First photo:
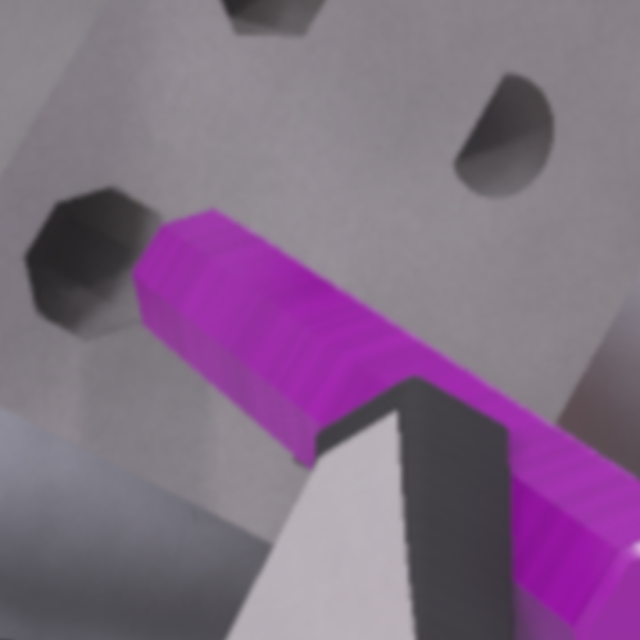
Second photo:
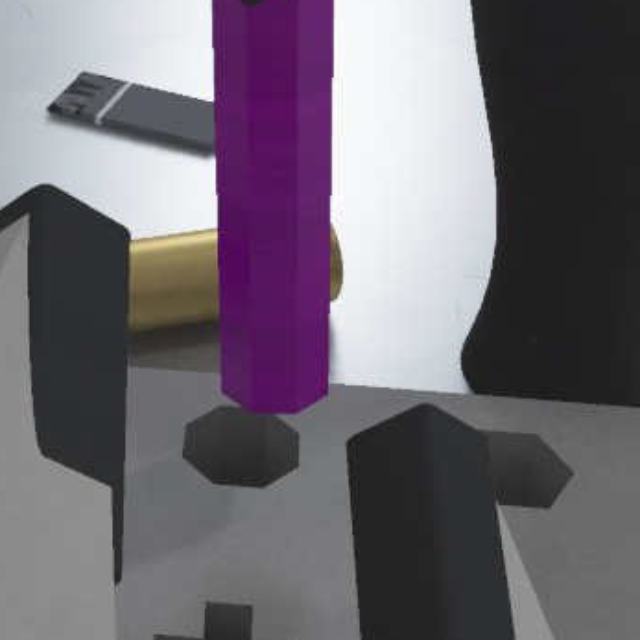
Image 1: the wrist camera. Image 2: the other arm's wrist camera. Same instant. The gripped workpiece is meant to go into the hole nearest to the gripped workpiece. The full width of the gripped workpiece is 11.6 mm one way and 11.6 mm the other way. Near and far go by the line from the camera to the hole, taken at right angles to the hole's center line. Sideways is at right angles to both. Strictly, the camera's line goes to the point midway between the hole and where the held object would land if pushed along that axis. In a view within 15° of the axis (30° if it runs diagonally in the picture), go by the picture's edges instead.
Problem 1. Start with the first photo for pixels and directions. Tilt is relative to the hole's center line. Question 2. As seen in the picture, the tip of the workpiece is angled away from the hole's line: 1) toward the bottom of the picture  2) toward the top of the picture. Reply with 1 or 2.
2

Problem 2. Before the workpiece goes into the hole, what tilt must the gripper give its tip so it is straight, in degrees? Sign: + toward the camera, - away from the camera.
+2°

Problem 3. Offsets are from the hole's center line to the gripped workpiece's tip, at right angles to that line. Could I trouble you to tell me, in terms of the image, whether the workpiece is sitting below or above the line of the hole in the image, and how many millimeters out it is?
Above, 3.1 mm

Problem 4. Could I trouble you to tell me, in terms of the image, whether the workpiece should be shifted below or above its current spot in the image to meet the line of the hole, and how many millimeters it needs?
Below, 3.1 mm

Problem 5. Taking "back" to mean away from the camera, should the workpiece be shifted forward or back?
forward
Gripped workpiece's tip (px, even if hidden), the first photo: (198, 277)
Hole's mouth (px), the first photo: (99, 263)
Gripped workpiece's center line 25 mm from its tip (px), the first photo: (321, 368)
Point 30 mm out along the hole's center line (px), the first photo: (251, 352)
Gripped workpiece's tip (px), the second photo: (275, 383)
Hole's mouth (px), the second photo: (241, 445)
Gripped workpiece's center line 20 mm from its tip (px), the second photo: (274, 228)
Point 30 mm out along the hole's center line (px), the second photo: (256, 231)
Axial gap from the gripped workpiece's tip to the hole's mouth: 12.0 mm
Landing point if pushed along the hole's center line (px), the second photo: (268, 464)
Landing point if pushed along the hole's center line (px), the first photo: (141, 247)

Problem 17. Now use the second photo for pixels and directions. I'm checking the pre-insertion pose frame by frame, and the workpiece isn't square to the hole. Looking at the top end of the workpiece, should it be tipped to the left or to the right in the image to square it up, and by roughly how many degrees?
To the right, about 4°

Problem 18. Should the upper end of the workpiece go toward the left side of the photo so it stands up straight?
No
